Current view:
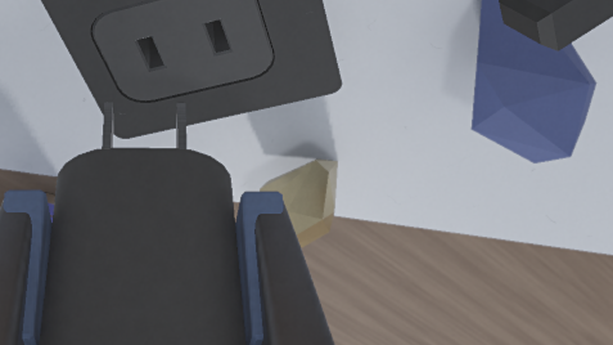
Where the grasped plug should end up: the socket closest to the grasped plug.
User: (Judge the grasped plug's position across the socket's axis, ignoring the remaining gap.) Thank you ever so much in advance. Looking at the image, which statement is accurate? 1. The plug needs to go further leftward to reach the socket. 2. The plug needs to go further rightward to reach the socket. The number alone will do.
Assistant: 2

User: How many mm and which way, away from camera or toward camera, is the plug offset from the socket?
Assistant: 6.7 mm away from the camera.

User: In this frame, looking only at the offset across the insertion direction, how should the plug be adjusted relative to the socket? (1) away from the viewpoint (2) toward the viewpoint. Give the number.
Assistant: 2

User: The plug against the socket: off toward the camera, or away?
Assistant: away

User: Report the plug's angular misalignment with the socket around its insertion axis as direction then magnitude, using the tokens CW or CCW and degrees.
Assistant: CW 18.8

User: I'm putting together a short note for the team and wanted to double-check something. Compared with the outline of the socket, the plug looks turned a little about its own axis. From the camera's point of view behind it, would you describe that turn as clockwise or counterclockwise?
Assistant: Clockwise

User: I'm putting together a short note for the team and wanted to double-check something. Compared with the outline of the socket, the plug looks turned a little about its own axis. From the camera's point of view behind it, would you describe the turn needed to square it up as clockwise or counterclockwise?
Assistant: Counterclockwise
